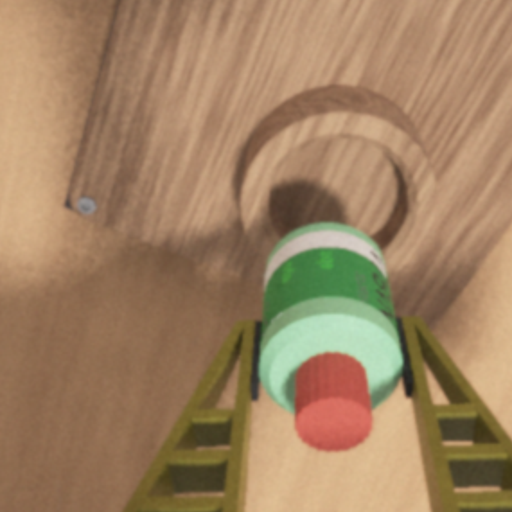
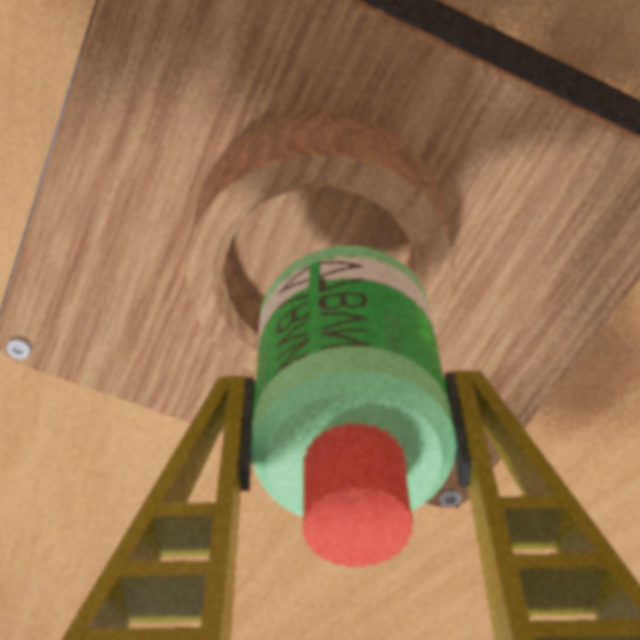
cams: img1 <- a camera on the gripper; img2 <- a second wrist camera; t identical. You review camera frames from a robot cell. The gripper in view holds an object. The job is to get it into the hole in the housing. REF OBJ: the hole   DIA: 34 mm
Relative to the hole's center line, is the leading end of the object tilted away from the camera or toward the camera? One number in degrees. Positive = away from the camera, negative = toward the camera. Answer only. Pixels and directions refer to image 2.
1
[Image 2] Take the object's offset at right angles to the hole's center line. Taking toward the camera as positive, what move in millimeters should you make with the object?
-5 mm
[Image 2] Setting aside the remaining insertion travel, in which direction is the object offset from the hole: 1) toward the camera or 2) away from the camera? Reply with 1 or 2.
1
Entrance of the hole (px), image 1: (338, 209)
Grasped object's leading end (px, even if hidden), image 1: (325, 271)
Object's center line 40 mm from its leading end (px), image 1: (332, 394)
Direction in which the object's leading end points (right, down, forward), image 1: [0.00, -0.63, 0.77]
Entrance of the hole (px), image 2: (320, 281)
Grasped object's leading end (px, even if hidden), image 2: (345, 314)
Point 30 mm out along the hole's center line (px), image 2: (322, 383)
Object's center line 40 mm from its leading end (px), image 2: (355, 485)
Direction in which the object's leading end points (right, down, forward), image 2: [0.00, -0.61, 0.79]
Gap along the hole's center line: 19 mm
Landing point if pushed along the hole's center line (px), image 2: (341, 255)
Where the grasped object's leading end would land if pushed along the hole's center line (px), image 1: (322, 229)
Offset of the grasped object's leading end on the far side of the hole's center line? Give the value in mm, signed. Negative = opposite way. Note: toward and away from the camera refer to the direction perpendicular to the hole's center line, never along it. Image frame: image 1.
5
